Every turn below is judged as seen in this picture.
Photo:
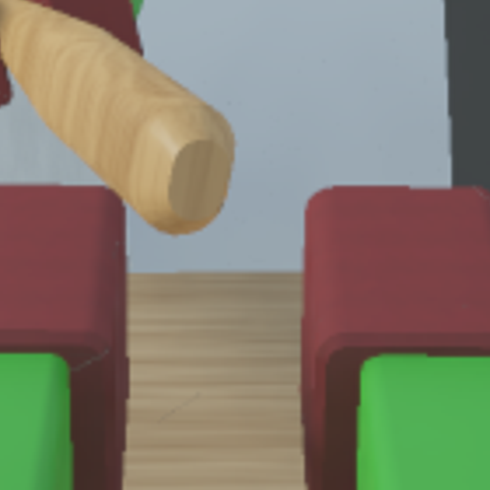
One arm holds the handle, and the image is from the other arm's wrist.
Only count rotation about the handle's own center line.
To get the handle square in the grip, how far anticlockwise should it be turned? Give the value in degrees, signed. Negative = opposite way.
25
